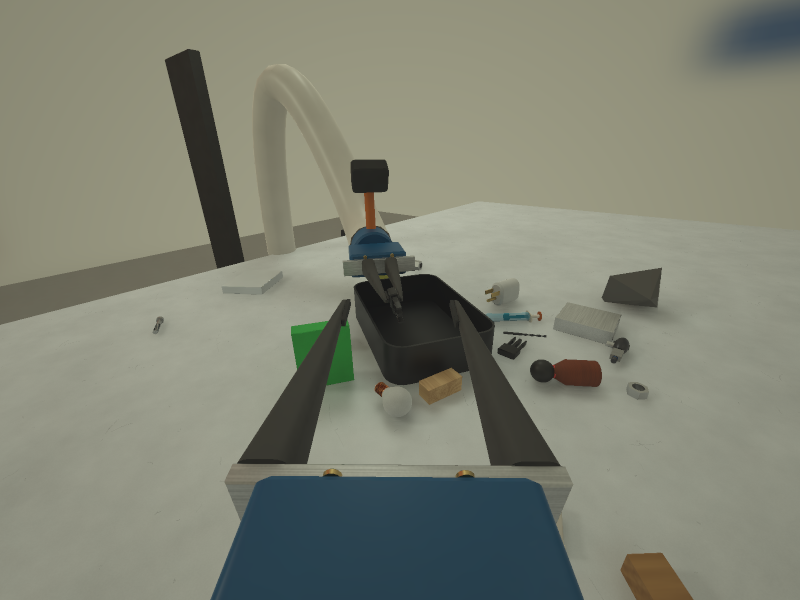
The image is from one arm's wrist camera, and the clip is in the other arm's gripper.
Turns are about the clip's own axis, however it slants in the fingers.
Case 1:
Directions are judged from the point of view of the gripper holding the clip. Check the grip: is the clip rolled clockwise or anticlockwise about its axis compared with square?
clockwise
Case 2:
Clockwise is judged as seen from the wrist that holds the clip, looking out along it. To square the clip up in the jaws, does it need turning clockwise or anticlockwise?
anticlockwise
